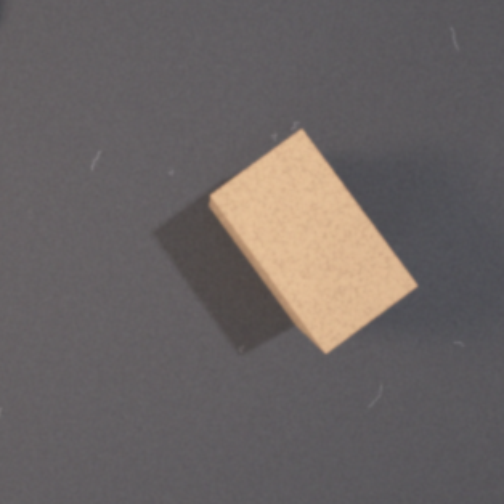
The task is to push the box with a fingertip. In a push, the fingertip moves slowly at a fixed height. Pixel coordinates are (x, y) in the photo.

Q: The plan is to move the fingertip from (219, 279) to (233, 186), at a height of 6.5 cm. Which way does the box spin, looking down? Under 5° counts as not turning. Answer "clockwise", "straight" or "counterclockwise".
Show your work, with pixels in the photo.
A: In the photo, it goes mostly up.
The center of mass is at (298, 240). Projected to the push's height, it's at (307, 240).
The push's line passes left of the center of mass.
Pushing up, left of the center of mass, turns it clockwise.
Answer: clockwise
